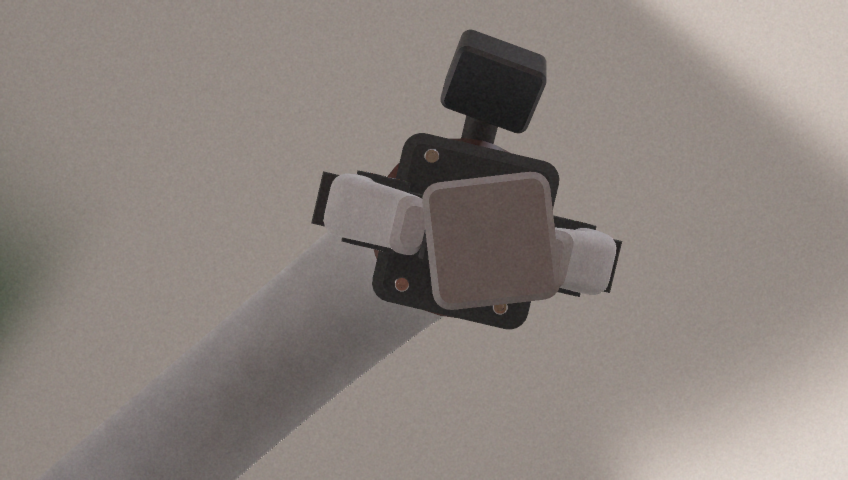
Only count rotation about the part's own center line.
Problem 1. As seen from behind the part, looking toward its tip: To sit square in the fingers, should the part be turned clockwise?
No

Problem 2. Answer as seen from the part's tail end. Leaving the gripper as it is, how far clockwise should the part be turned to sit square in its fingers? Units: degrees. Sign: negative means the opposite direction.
-20

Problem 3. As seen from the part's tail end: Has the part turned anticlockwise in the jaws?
No

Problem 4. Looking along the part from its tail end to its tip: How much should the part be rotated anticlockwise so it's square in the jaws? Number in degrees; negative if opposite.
20
